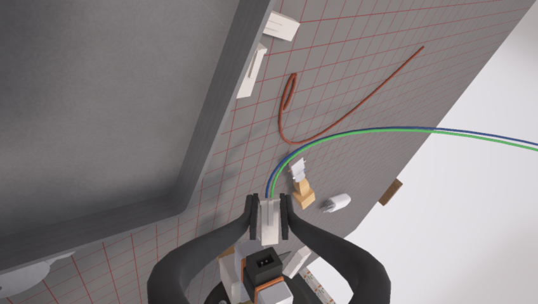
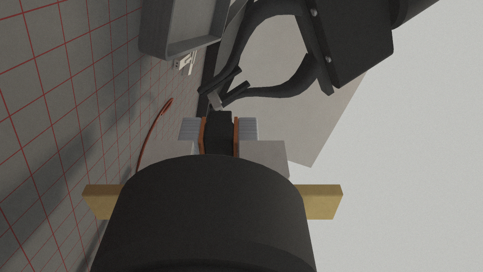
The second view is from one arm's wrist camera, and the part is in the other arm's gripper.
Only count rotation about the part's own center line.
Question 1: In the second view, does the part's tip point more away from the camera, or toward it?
Toward

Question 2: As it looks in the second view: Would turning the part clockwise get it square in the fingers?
No

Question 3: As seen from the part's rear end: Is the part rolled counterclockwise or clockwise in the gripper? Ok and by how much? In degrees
Counterclockwise, 12°

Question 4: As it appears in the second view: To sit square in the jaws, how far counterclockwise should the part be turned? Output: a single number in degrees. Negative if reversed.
12

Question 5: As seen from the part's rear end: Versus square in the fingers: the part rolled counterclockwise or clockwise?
Counterclockwise
